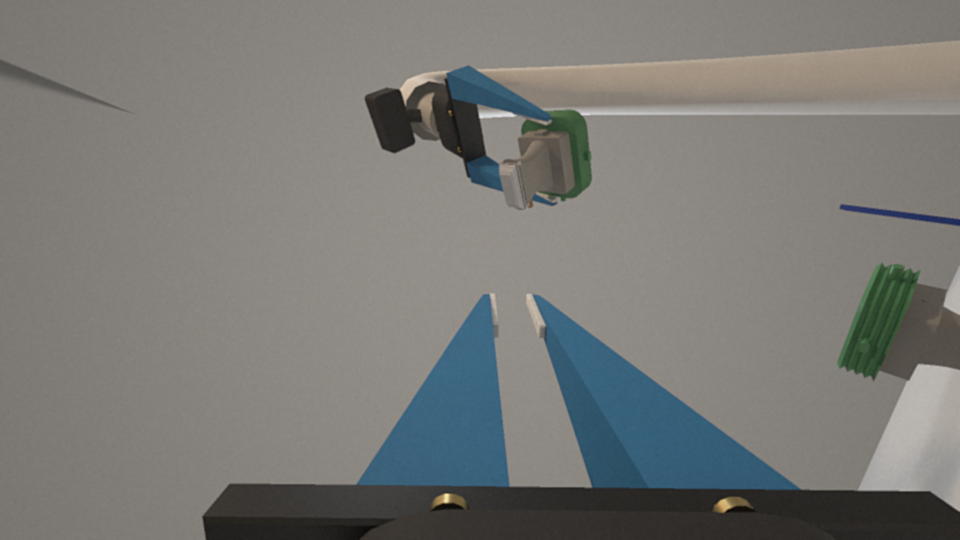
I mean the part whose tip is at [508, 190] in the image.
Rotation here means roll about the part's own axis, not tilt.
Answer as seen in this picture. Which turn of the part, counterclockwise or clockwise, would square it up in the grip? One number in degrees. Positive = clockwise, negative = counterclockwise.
+6
